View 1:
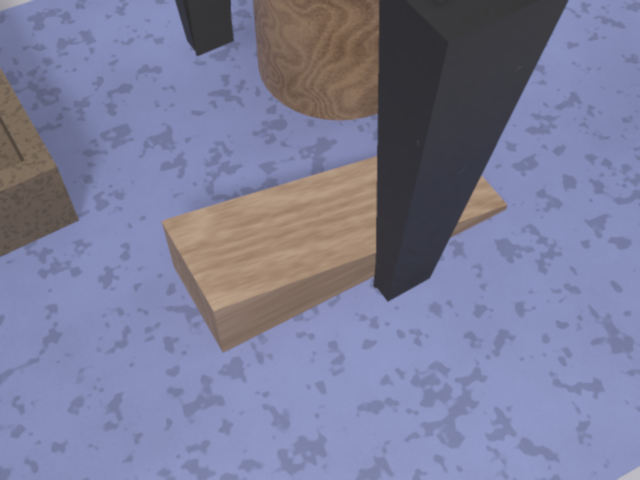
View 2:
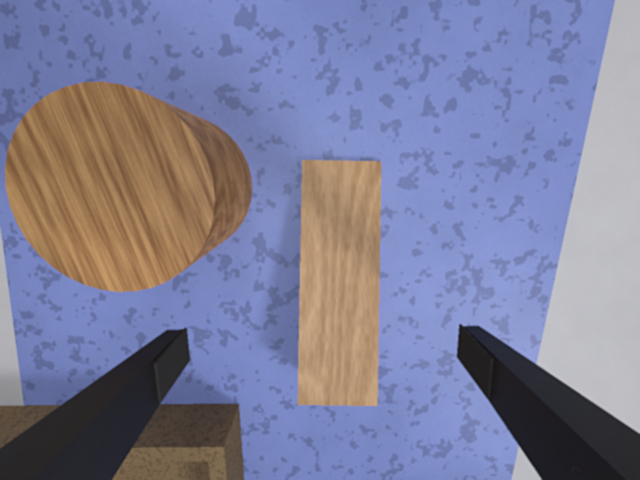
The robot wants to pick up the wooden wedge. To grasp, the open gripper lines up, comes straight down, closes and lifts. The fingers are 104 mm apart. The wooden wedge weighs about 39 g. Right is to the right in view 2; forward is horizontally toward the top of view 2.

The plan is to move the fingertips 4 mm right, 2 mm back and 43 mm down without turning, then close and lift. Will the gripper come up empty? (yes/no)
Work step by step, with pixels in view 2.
Open fingertips: (229, 304) and (431, 302)
Their height above the table: 4 mm
Way in: clear.
The fingers overlap it by 16 mm from their tips.
Width at the pads: 37 mm
Once gripped, the pads press on it head-on.
Weight: about 39 g
Center of mass: (338, 307), 1 mm horizontally from the middle of where it's gripped
The pads can hold that.
Answer: no
